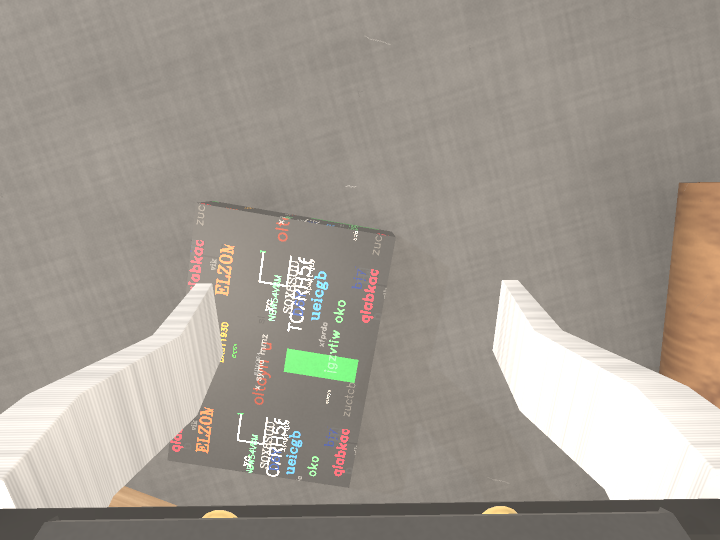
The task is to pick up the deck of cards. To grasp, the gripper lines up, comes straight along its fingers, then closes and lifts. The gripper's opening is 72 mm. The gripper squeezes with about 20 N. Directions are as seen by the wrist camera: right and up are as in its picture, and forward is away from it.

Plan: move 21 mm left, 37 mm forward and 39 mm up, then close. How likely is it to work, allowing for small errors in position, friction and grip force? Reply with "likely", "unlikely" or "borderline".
unlikely
